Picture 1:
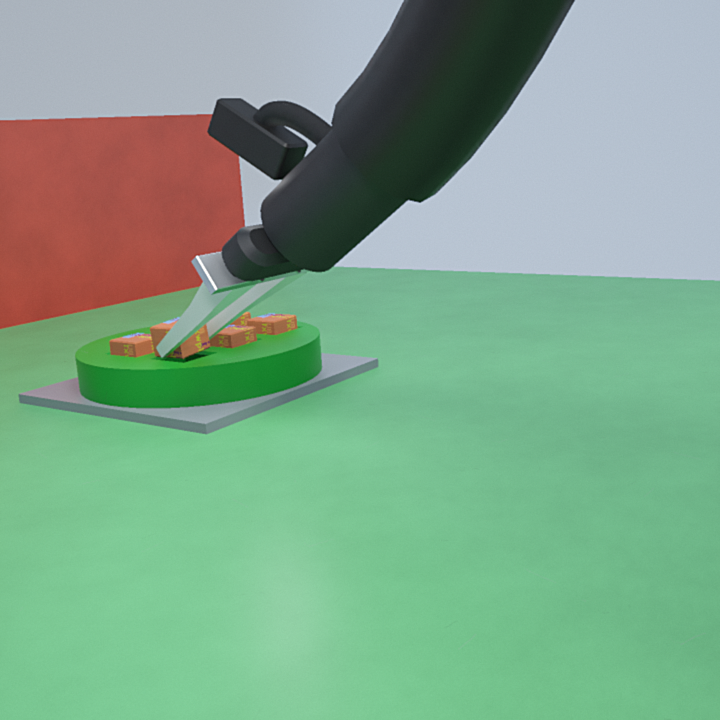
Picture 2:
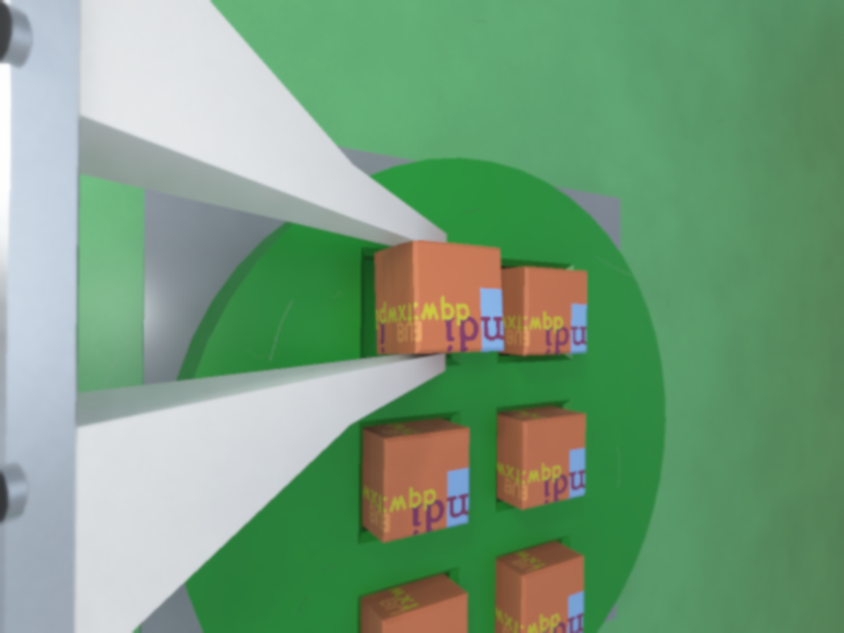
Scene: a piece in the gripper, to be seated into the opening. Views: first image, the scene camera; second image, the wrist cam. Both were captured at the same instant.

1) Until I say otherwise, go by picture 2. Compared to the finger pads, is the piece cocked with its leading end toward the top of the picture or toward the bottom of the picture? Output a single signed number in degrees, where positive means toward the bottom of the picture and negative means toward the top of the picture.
+4
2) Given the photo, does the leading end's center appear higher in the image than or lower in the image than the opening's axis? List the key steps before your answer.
Leading end at [417, 304], opening at [414, 309]
Gap along the axis ≈ 2.5 mm
Pushed straight in, it lands at [412, 304]
Its miss has a component of 4.6 px toward the top of the picture
Scale that way ≈ 3.68 px/mm
Offset = 4.6 / 3.68 = 1.2 mm
Answer: Higher
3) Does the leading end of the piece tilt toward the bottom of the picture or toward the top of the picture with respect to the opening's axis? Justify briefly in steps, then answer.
Leading end at [417, 304]
20 mm back along its center line: [461, 297]
If it were straight, that would be at [459, 303]
The difference has a component of 6.3 px toward the top of the picture
At about 4.26 px/mm, that's 6.3 / 4.26 = 1.5 mm
Its rear end leans asin(1.5 / 20) = 4° that way, so its leading end points toward the bottom of the picture
Answer: Down
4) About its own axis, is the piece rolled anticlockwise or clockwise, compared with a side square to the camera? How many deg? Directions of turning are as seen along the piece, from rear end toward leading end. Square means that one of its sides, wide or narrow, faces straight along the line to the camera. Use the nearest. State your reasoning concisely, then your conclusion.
Across its leading end, its midline runs from [415, 260] to [418, 349]
Square to the camera, that would run from [409, 260] to [424, 348]
So it's rolled about 9° clockwise
Answer: Clockwise, 9°
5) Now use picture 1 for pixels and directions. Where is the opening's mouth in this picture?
[184, 355]
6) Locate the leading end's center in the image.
[183, 352]
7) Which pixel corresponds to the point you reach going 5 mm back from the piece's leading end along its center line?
[181, 345]
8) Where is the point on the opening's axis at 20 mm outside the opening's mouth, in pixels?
[181, 325]
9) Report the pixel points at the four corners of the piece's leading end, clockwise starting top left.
[157, 356], [183, 346], [208, 348], [182, 358]
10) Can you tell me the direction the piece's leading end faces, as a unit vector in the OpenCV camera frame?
[0.13, 0.96, 0.26]
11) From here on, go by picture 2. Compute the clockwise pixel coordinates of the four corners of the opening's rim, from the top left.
[368, 255], [456, 261], [455, 358], [367, 362]
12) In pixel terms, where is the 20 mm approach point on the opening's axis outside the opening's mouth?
[455, 309]
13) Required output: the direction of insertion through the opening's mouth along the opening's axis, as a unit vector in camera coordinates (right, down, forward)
[-0.51, -0.01, 0.86]
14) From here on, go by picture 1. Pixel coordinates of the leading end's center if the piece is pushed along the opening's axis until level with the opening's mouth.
[183, 356]
